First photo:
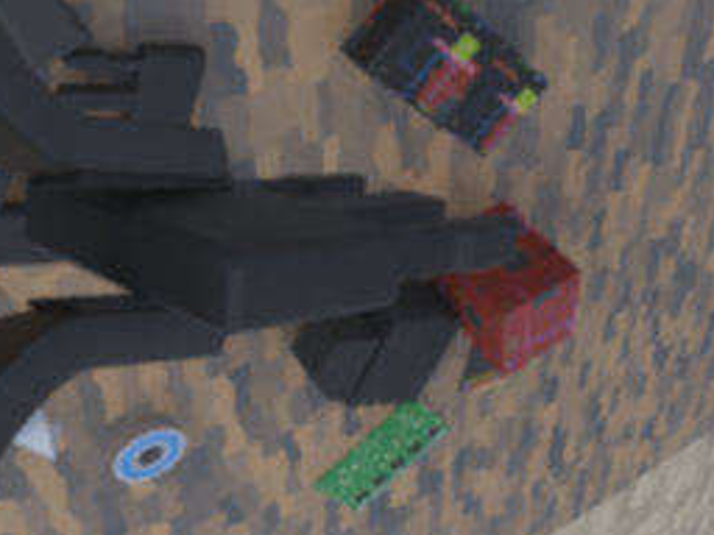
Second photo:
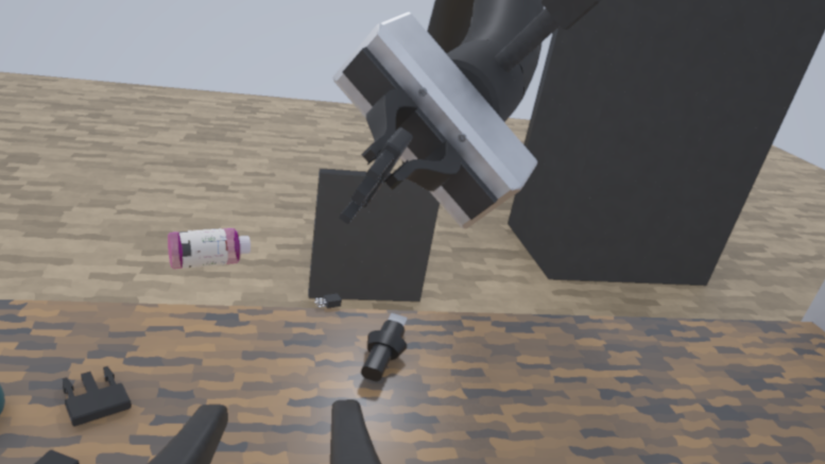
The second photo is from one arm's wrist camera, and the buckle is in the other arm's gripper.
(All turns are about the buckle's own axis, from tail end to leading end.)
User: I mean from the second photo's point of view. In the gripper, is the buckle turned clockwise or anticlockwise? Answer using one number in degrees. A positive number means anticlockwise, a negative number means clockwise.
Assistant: 13
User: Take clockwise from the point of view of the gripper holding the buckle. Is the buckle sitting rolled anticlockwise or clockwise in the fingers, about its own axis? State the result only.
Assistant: Clockwise
